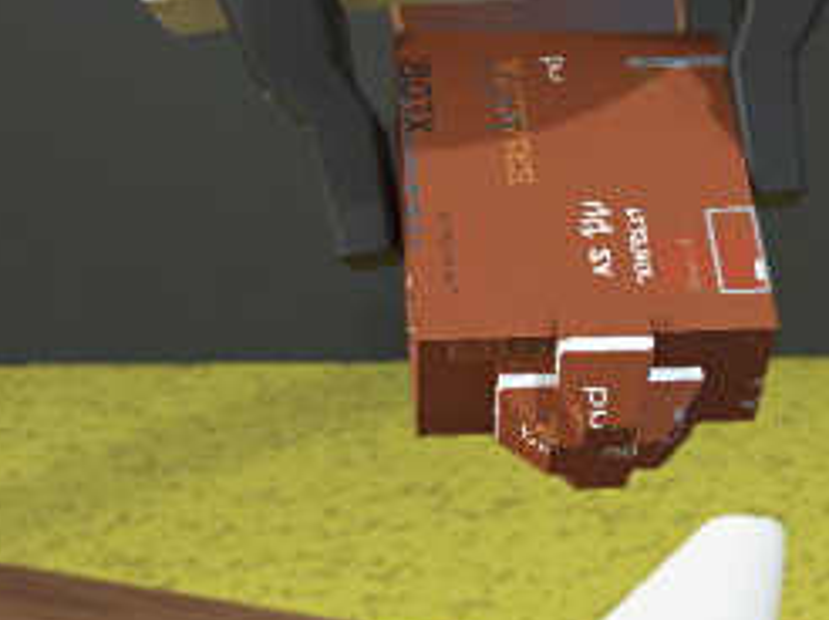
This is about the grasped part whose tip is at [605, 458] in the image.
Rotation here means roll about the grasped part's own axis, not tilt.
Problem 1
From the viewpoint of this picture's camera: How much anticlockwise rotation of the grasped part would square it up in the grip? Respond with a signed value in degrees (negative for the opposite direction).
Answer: 10
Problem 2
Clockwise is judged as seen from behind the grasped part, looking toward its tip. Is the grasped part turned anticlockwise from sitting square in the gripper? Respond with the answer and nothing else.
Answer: yes
